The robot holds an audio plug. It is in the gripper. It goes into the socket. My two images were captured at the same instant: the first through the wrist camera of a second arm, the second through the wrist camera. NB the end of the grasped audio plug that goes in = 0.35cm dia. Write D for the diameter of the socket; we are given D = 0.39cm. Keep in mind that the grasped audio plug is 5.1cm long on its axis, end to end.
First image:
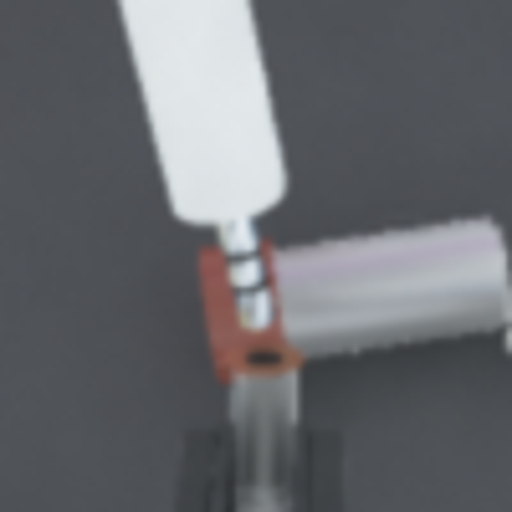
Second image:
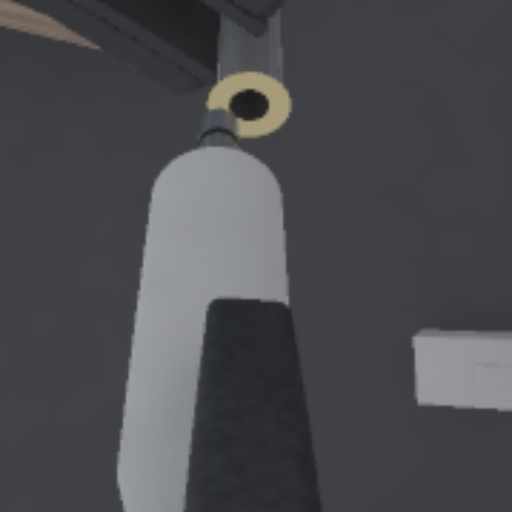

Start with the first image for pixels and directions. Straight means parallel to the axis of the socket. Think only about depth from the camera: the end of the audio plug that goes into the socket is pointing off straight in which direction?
Away from the camera
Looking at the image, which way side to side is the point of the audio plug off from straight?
Right
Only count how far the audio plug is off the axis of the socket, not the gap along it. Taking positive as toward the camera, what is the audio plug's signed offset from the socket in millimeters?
+3.7 mm
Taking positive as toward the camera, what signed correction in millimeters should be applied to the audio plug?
-3.7 mm
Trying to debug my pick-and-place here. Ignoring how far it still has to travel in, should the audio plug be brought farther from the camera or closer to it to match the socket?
Farther
